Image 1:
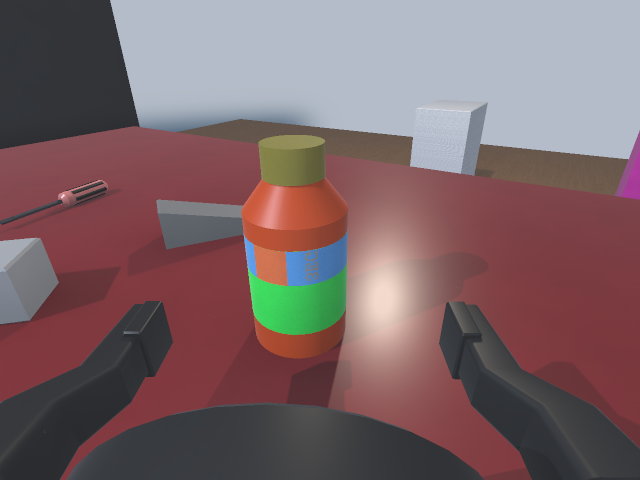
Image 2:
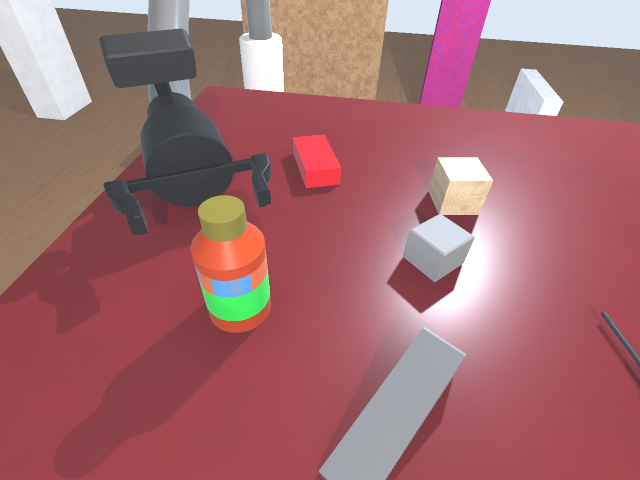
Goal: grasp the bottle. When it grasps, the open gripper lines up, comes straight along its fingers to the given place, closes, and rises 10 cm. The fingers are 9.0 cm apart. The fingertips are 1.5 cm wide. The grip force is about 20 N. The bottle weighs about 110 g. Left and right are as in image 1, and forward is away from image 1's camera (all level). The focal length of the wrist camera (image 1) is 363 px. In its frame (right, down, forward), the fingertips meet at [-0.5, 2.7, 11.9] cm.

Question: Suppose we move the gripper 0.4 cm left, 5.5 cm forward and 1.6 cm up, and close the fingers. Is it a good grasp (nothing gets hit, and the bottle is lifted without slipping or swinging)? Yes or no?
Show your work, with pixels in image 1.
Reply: Open fingertips: [198, 212] and [400, 212]
Their height above the table: 6.9 cm
Way in: clear.
The fingers overlap it by 1.9 cm from their tips.
Width at the pads: 4.6 cm
Once gripped, the pads press on it about 15° from head-on.
Weight: about 110 g
Center of mass: [297, 257]
The pads can hold that.
Answer: Yes

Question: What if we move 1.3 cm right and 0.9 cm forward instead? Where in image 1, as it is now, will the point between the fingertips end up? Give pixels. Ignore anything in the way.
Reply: [341, 305]
